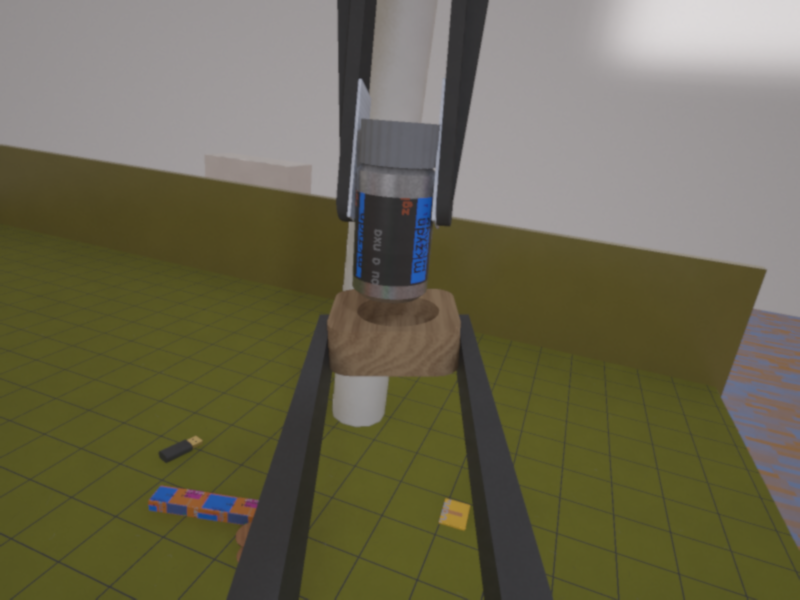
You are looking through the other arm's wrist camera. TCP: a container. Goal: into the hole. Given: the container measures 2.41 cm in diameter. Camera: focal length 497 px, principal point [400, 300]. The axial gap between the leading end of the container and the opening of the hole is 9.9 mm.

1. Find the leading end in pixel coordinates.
[389, 292]
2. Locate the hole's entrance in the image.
[398, 309]
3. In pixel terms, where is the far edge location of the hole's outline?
[397, 295]
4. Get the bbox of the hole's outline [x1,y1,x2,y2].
[357, 295, 439, 326]
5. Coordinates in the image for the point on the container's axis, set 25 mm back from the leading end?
[394, 215]
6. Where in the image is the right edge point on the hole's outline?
[439, 309]
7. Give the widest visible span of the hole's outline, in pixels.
82 px
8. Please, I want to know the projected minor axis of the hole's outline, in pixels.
31 px
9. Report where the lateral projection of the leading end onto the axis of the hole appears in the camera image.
[398, 283]
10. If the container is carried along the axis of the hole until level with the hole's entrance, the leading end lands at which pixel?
[389, 320]
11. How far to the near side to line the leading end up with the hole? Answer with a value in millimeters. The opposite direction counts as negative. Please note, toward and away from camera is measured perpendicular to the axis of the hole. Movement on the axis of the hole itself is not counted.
-9.2
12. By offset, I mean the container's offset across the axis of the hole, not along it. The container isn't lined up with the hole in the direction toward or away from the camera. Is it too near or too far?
Too near
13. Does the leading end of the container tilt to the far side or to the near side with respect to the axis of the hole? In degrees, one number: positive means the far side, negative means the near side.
-1
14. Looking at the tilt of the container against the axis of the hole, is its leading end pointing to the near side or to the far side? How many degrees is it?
Near side, 1°
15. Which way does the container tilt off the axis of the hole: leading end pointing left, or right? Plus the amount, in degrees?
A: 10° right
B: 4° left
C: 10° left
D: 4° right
B
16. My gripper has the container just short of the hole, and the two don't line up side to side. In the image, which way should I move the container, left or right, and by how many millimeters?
Right, 3.0 mm
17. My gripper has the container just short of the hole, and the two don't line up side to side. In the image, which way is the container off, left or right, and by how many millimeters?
Left, 3.0 mm
